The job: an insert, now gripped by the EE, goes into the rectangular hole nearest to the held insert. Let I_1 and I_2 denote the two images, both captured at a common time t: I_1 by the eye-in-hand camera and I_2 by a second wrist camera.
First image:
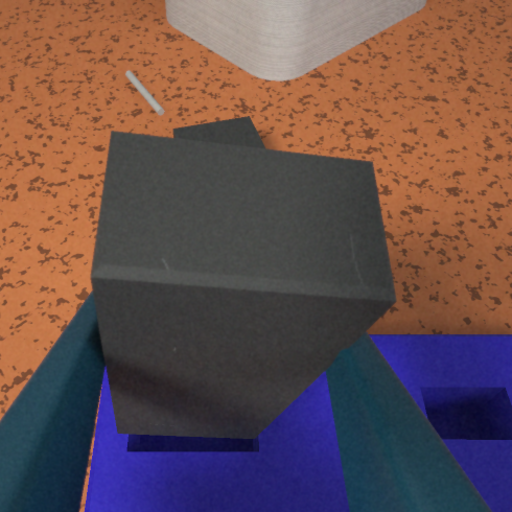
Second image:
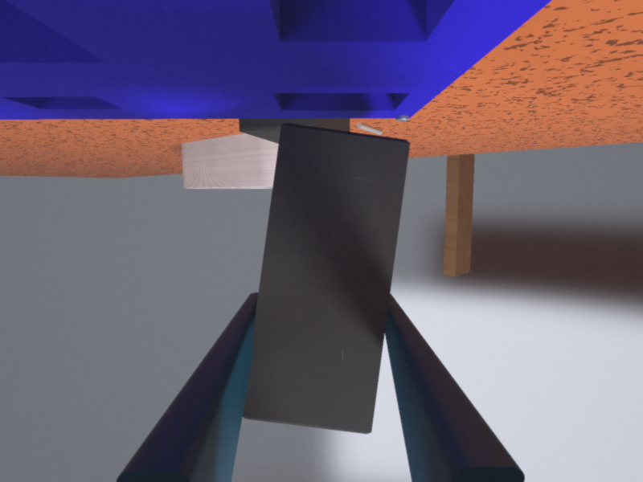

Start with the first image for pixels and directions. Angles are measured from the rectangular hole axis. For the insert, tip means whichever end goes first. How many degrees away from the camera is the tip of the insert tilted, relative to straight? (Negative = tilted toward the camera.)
8°
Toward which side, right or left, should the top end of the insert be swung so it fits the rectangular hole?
left
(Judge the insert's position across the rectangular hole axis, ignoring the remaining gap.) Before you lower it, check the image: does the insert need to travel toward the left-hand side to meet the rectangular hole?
No
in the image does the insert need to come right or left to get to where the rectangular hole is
right
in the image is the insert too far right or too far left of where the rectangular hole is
too far left
